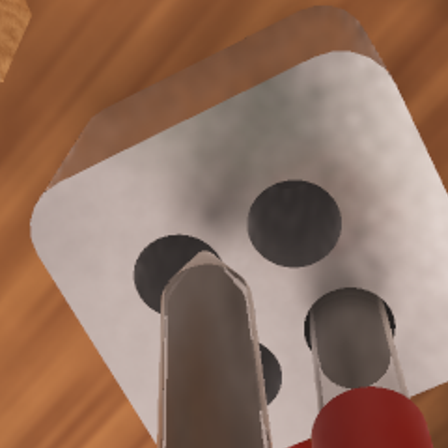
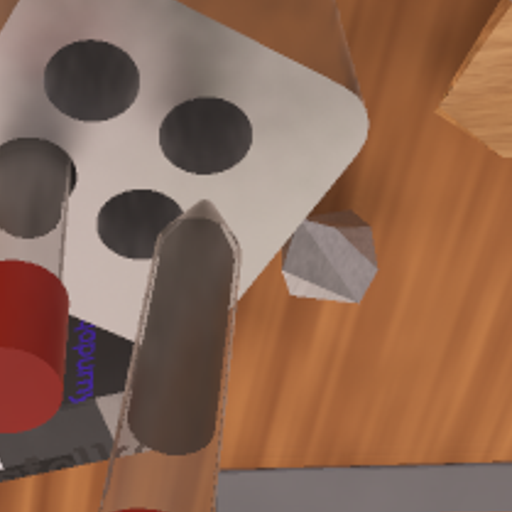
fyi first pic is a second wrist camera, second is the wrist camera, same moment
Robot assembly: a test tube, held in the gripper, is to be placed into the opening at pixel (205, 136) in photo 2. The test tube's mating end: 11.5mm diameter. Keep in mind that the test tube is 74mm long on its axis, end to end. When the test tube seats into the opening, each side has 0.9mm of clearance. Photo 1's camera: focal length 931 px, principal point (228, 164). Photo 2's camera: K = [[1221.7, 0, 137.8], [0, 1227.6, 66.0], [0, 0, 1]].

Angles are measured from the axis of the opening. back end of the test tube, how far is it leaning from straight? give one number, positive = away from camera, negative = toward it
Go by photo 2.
-4°

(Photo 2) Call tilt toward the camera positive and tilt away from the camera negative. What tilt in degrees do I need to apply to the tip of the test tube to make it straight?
+4°

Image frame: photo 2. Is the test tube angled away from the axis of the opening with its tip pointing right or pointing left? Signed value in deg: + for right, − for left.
8

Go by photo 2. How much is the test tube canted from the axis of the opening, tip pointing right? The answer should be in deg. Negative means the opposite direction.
8

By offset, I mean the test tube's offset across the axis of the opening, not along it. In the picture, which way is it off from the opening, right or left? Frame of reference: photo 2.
left

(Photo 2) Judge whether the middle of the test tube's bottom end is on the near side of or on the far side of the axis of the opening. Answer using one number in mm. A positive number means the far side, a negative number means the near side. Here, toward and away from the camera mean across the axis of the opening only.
7.2

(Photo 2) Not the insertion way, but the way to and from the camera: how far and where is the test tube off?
7.2 mm too far from the camera

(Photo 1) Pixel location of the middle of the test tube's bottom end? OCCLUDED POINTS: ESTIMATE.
(204, 260)

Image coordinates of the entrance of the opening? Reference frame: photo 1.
(179, 277)

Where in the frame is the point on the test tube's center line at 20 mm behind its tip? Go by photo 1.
(209, 351)

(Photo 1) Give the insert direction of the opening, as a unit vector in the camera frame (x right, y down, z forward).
[0.03, -0.32, 0.95]

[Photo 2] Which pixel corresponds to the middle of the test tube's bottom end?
(205, 208)

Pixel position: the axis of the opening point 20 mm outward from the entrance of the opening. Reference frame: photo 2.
(212, 227)

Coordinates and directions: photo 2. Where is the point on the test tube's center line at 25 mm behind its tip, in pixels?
(186, 326)

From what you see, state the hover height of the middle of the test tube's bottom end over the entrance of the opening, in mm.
7.0

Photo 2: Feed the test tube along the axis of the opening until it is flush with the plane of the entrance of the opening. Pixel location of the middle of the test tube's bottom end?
(203, 177)

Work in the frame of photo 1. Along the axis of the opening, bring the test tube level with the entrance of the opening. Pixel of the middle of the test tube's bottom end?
(207, 239)

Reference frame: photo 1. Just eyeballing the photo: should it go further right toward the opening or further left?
It should go further left.
